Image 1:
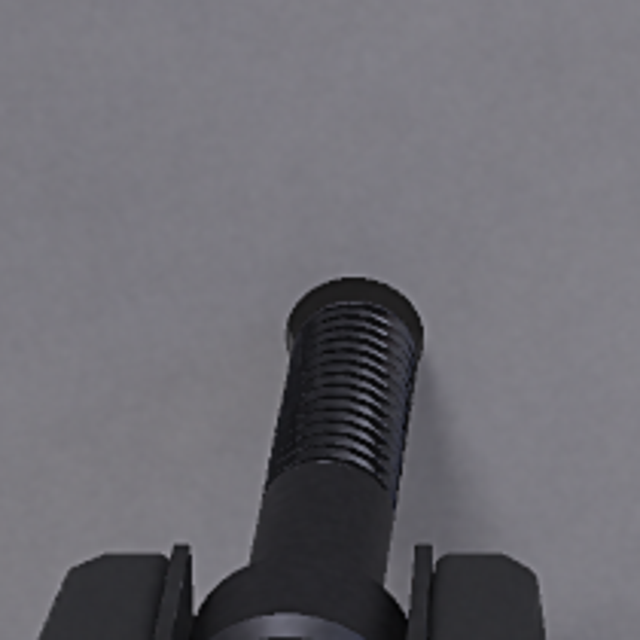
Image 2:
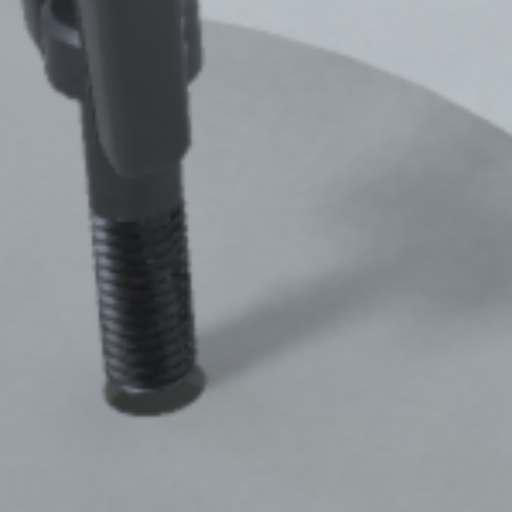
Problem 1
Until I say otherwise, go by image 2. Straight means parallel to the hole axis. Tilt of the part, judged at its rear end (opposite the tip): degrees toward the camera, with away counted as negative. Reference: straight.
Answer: 2°
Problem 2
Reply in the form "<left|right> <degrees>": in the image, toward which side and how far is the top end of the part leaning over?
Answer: right 2
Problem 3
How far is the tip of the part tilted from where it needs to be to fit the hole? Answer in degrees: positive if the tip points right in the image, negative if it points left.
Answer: -2°
